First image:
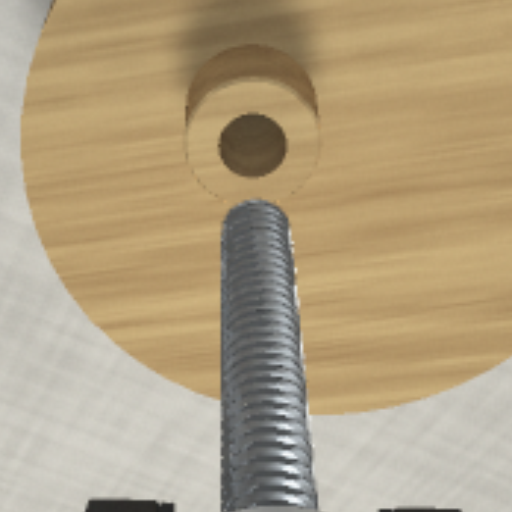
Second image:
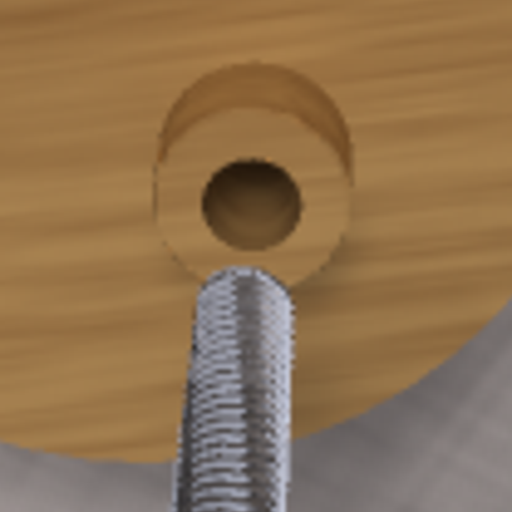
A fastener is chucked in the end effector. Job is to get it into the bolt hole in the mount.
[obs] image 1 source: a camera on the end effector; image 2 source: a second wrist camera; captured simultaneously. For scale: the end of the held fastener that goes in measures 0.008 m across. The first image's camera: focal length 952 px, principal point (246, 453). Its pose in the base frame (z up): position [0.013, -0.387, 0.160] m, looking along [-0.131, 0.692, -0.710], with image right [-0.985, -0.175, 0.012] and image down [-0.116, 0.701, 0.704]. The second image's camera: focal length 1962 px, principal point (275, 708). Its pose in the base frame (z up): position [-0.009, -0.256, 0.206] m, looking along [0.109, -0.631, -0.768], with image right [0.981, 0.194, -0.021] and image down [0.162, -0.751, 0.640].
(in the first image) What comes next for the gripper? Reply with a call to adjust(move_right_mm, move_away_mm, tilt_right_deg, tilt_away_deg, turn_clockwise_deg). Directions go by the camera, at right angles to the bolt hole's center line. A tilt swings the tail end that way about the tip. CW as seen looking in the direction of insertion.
adjust(0.0, -0.3, 0, 0, 0)
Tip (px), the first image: (255, 228)
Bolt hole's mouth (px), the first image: (252, 146)
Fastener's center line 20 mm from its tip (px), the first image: (261, 337)
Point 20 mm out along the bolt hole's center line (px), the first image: (255, 231)
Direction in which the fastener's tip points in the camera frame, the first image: [-0.02, -0.70, 0.72]
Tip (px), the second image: (245, 307)
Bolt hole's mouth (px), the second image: (252, 205)
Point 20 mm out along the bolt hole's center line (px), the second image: (244, 317)
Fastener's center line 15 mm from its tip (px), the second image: (236, 406)
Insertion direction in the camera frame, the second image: [0.02, -0.64, 0.77]
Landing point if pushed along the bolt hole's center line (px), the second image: (252, 202)
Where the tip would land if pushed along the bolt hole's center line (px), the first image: (252, 148)
